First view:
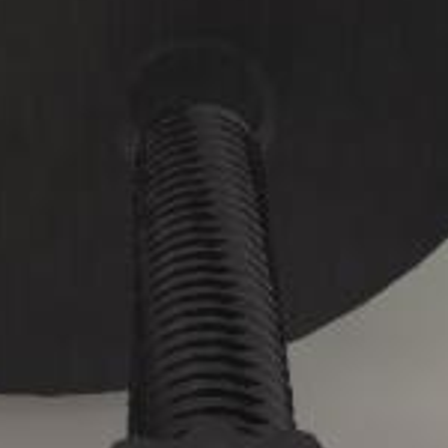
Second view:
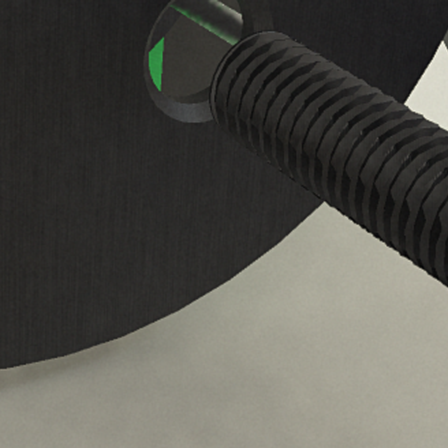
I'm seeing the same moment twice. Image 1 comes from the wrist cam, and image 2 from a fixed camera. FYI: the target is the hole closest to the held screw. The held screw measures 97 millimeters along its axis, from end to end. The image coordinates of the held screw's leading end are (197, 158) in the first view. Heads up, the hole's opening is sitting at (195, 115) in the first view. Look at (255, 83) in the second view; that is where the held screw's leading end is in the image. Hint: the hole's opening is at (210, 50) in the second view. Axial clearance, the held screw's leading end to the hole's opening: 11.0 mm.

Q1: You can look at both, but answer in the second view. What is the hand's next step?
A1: It's lined up and straight, so slide it straight in.
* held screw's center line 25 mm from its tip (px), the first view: (202, 259)
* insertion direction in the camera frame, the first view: [0.00, -0.55, 0.83]
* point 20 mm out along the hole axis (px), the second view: (295, 105)
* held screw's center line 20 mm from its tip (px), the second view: (345, 141)
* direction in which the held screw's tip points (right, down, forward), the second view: [-0.60, -0.47, 0.65]
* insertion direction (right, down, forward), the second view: [-0.60, -0.47, 0.65]
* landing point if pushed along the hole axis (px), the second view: (209, 54)
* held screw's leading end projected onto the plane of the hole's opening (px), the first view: (195, 119)
